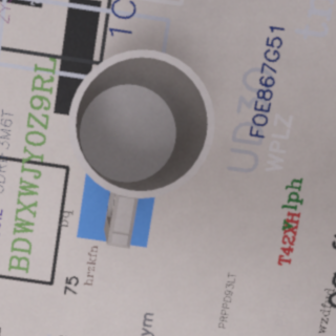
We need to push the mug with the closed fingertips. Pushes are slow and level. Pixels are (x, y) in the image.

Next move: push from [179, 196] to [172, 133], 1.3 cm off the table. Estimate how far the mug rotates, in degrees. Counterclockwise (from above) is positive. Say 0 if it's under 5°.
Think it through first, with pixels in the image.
In the image, it goes mostly up.
The center of mass is at [130, 141].
The push's line passes right of the center of mass.
Pushing up, right of the center of mass, turns it counterclockwise.
Answer: 32
